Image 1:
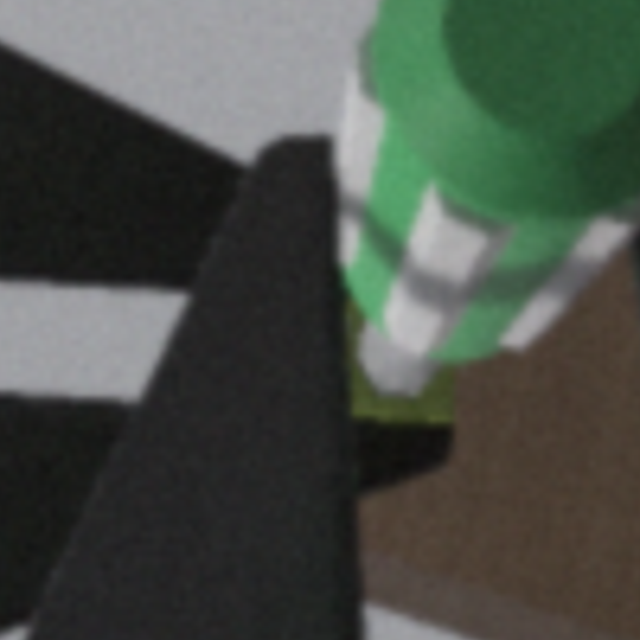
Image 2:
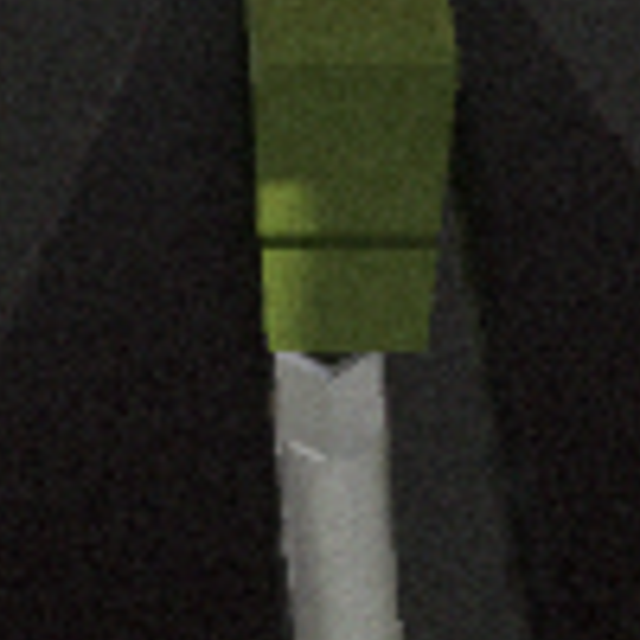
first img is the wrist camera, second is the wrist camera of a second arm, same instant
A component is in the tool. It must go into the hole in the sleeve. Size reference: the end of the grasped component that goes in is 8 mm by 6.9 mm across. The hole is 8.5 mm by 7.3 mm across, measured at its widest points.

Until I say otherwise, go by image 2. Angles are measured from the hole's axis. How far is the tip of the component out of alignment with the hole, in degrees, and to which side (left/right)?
5 degrees, left
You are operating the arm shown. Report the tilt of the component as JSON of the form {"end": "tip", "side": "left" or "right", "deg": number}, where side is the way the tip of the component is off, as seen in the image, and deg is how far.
{"end": "tip", "side": "left", "deg": 5}
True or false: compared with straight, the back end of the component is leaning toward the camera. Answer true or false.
false
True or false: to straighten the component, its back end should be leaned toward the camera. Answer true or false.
true
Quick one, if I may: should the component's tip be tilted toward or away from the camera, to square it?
Away
